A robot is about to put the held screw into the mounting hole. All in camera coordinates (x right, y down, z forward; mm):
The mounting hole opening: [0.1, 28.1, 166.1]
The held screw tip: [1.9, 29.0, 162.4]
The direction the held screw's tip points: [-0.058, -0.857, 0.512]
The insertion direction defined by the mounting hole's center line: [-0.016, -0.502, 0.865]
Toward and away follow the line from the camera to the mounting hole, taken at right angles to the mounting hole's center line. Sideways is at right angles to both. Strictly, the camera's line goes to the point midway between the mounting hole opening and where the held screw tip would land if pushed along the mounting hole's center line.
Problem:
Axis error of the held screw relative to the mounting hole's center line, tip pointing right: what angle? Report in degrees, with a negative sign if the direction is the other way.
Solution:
-2
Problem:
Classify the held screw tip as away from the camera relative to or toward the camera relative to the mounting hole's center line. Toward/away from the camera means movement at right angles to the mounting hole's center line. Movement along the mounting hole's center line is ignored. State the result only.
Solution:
toward
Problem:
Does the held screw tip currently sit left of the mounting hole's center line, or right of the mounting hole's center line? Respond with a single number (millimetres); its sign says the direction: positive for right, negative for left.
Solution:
1.8
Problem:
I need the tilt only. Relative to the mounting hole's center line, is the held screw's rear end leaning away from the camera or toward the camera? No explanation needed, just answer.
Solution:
away
